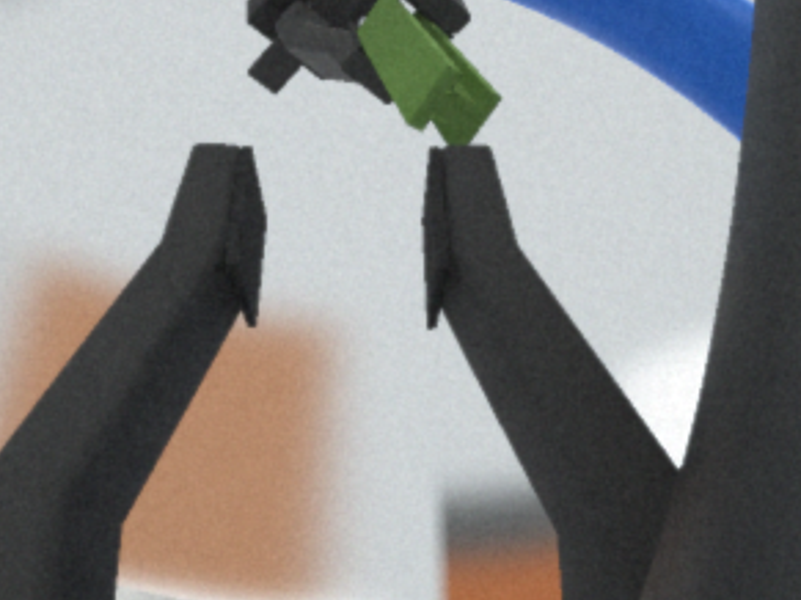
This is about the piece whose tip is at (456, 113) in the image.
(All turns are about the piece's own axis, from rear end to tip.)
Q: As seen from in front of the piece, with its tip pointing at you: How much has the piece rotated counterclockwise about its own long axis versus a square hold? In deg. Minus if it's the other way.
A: 8
